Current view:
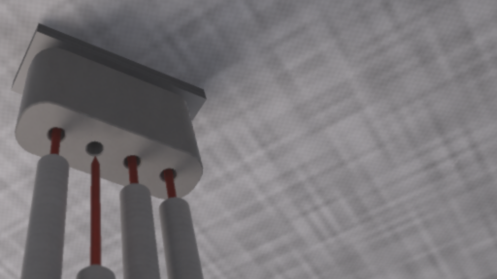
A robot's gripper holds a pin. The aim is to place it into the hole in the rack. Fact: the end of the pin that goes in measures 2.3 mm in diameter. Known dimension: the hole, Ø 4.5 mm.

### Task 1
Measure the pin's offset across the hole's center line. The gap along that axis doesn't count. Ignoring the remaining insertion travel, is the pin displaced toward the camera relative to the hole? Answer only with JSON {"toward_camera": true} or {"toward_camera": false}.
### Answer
{"toward_camera": true}
